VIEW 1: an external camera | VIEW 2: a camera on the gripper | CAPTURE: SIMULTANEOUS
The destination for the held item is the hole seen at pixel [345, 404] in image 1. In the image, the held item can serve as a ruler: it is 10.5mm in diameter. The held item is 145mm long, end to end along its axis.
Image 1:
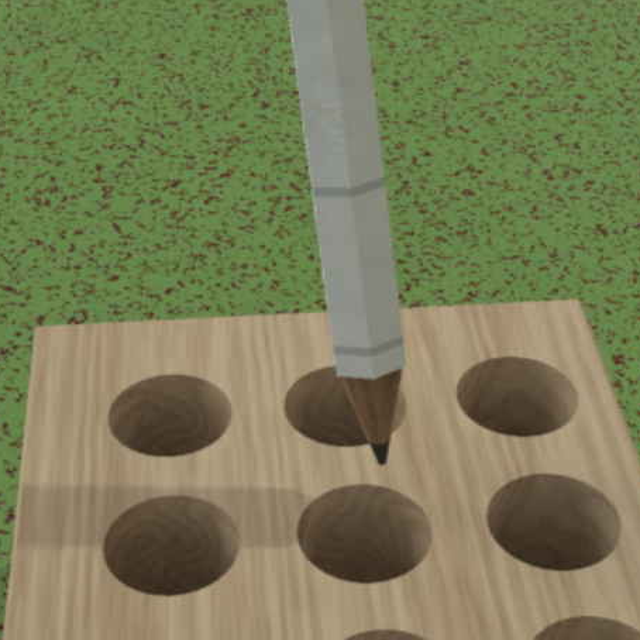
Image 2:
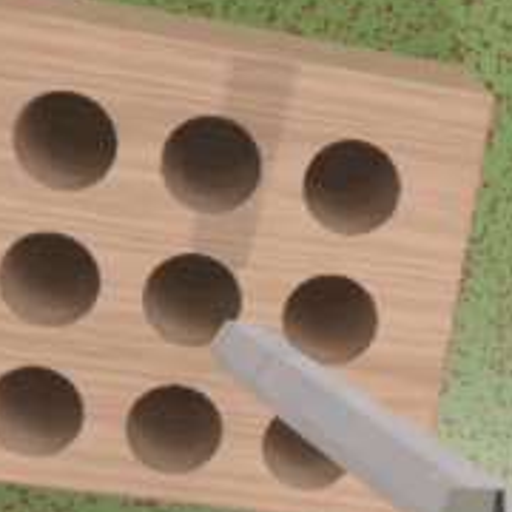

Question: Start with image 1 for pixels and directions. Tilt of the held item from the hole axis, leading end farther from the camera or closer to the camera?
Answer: closer
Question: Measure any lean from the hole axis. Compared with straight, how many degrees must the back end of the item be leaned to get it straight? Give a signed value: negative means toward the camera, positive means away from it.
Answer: -16°
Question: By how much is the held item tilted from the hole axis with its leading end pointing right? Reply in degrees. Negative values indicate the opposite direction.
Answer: 8
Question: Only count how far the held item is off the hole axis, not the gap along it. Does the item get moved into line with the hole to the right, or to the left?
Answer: left
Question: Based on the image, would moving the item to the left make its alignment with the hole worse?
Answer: No
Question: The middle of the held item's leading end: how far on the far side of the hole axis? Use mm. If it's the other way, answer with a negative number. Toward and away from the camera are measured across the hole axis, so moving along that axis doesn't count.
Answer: -20.7
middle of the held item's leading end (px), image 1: (382,463)
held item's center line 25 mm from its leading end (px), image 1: (360,291)
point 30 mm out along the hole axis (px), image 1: (348,240)
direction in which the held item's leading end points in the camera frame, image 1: [0.12, 0.94, 0.30]
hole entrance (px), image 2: (330,320)
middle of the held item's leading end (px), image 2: (214,329)
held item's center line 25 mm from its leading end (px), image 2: (255,359)
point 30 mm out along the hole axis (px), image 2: (337,366)
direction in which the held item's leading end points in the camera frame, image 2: [-0.46, -0.23, 0.86]
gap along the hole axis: 8.0 mm
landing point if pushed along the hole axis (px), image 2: (215,318)
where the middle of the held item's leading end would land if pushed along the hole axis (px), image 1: (380,505)
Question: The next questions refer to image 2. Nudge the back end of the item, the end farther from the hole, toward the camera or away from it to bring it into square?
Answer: Away from it
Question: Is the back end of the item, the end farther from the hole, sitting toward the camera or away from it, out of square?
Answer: Toward the camera
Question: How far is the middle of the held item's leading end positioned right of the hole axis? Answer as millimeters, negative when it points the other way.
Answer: -21.5
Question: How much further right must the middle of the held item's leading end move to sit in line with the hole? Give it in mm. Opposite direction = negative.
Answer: 21.5
